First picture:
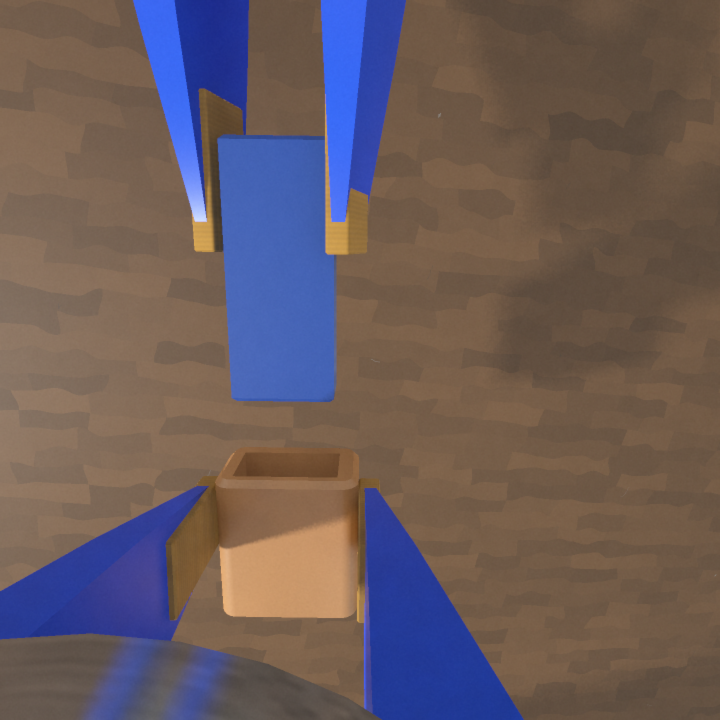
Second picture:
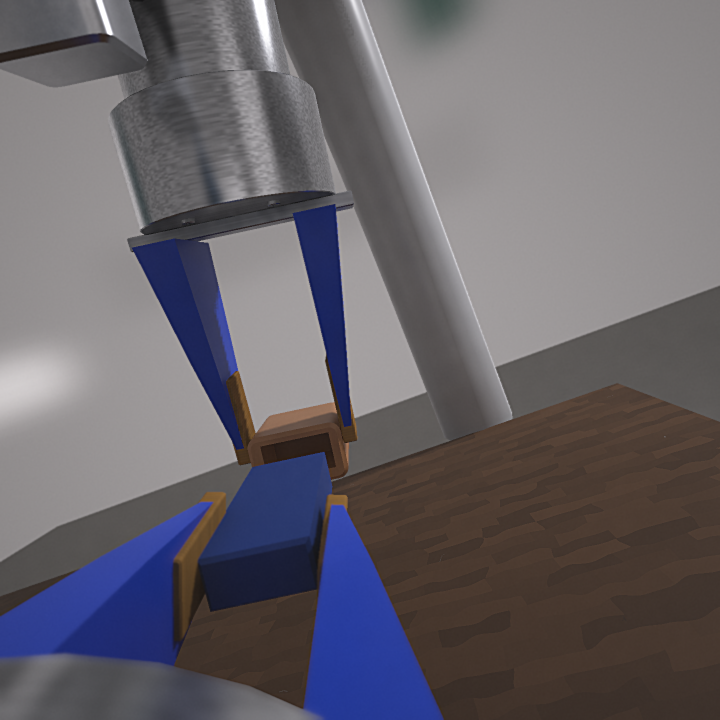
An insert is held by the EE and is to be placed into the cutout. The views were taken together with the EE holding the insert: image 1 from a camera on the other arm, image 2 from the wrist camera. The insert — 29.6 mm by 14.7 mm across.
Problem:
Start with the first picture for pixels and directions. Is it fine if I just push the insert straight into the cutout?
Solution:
Yes. It's lined up and straight, so guide it straight in.
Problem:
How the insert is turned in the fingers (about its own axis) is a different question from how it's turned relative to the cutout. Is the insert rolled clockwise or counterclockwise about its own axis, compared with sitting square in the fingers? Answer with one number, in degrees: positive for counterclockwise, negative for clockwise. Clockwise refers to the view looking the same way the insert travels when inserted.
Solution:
14
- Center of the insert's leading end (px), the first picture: (286, 394)
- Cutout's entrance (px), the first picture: (289, 464)
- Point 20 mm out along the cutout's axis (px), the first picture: (287, 404)
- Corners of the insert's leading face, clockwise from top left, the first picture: (246, 388), (332, 389), (329, 402), (237, 400)
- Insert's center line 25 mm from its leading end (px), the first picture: (284, 313)
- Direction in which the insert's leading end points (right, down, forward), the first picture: [-0.01, 0.97, 0.24]
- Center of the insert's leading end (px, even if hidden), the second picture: (292, 475)
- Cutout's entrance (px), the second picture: (298, 456)
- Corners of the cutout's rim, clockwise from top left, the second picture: (260, 446), (328, 432), (336, 466), (268, 481)
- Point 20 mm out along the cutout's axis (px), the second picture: (292, 472)
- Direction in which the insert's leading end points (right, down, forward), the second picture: [-0.02, -0.12, 0.99]
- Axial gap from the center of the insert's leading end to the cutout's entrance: 22.9 mm
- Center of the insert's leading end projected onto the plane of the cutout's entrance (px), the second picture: (299, 457)
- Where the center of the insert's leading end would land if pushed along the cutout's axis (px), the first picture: (288, 463)
